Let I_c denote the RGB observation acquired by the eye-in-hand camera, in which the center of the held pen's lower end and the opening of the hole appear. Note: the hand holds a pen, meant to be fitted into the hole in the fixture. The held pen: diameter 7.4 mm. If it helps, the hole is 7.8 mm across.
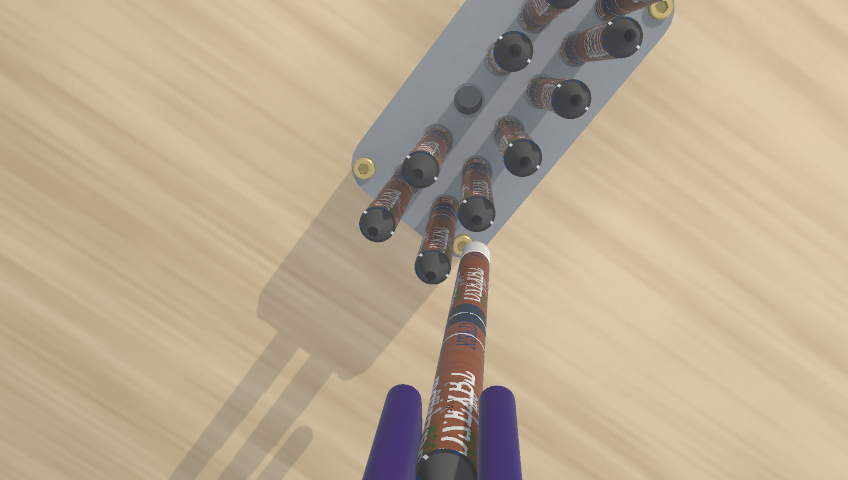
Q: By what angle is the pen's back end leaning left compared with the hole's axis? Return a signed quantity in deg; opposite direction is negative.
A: 2
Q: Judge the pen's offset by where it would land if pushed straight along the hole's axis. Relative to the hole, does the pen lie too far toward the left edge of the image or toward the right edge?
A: It lies too far toward the right edge.
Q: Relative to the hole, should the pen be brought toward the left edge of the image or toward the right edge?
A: It should be brought toward the left edge.
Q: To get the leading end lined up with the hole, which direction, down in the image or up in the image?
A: Up
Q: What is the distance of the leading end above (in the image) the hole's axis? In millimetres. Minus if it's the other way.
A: -38
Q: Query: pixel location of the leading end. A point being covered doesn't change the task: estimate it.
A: (475, 254)
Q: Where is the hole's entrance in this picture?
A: (468, 100)
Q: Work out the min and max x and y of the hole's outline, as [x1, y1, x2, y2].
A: [453, 85, 482, 114]
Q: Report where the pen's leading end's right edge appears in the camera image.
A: (486, 254)
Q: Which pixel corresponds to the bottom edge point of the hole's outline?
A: (467, 114)
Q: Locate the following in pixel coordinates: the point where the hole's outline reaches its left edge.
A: (453, 100)
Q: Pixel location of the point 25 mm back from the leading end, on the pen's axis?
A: (472, 283)
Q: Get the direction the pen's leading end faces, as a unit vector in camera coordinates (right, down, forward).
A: [0.11, -0.24, 0.97]
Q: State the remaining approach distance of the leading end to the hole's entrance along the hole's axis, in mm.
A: Hard to tell from nearly end-on: probably 18 to 38 mm. A side view would settle it.
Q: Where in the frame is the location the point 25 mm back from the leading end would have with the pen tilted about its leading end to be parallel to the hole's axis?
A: (476, 283)
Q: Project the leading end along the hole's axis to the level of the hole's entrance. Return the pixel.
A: (475, 235)
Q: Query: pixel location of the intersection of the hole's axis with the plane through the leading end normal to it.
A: (467, 103)
